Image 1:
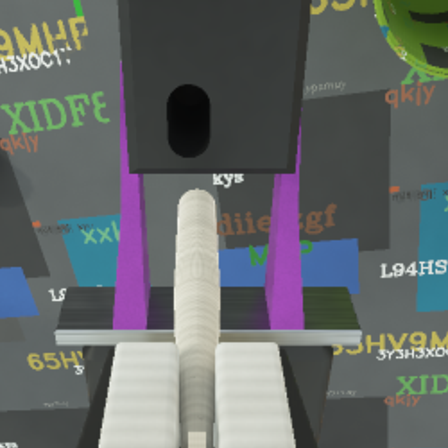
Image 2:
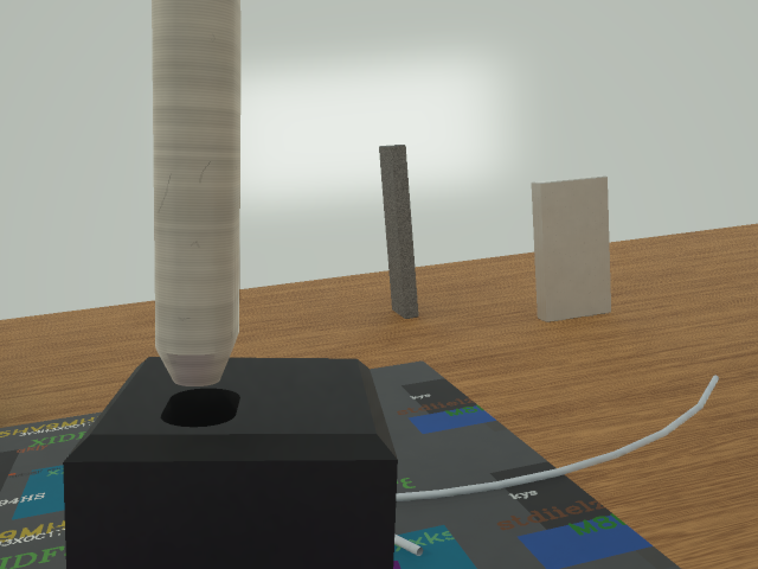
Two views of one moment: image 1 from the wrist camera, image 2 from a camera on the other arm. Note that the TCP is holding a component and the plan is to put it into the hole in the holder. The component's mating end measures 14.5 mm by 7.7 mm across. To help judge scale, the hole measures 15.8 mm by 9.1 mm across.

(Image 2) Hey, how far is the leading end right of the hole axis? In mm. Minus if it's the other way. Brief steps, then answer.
Leading end at (199, 374), hole at (202, 406)
Gap along the axis ≈ 8.9 mm
Pushed straight in, it lands at (199, 454)
Its miss has a component of 2.5 px left
Scale that way ≈ 8.72 px/mm
Offset = 2.5 / 8.72 = 0.3 mm
Answer: -0.3

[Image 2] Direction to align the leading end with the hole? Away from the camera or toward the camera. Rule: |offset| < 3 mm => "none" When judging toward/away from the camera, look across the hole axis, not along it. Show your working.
Image 2: leading end at (199, 374), hole at (202, 406)
Image 1: leading end at (197, 212), hole at (188, 122)
Let g be the gap along the axis, d the offset away from image 2's camera, and s the offset to the right in image 2
s ≈ -0.3 mm
In image 2 it looks 3.3 mm out along the axis: 0.95 g + 0.31 d = 3.3
In image 1 it looks 18.4 mm out along the axis: 0.33 g - 0.93 d - 0.15 s = 18.4
Solving: g = 8.9 mm, d = -16.6 mm
Answer: Away

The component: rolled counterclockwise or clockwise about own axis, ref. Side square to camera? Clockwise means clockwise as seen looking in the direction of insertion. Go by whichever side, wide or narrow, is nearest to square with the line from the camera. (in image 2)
Clockwise
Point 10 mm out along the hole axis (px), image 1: (188, 139)
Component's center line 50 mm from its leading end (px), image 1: (197, 362)
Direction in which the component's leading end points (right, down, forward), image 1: [0.00, -0.60, 0.80]
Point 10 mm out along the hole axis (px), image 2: (202, 329)
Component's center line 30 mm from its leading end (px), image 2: (198, 84)
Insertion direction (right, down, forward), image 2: [-0.04, 0.99, 0.16]
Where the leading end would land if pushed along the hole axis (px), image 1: (197, 194)

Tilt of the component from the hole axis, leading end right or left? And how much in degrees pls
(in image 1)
0°

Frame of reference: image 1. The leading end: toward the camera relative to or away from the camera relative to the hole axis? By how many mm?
Away, 16.5 mm

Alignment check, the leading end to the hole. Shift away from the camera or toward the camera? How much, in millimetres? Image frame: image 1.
Toward, 16.5 mm
